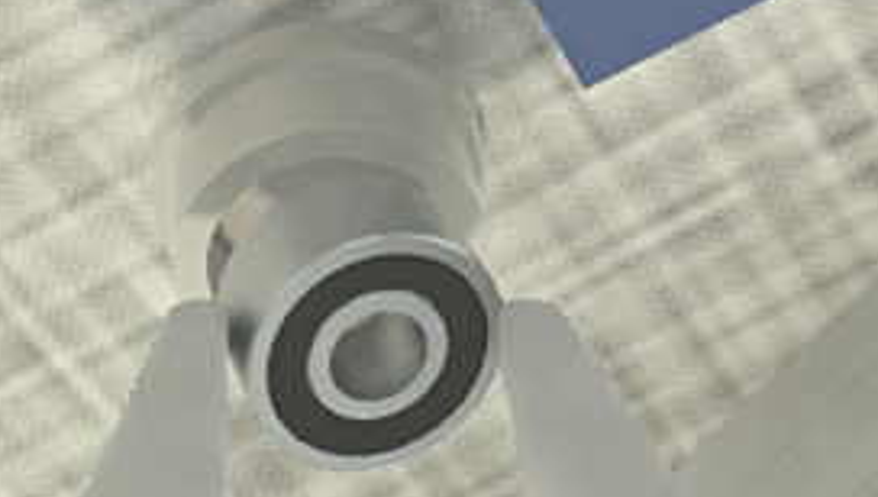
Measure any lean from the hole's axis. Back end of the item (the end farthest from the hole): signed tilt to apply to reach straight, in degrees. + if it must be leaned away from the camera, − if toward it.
4°

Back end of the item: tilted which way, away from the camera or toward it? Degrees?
Toward the camera, 4°

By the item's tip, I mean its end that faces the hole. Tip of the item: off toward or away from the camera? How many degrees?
Away, 4°

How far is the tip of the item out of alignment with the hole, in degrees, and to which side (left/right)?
13 degrees, left

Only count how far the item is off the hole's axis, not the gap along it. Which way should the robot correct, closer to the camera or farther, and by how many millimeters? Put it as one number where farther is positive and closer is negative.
+5 mm

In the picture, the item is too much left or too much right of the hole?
Too much right
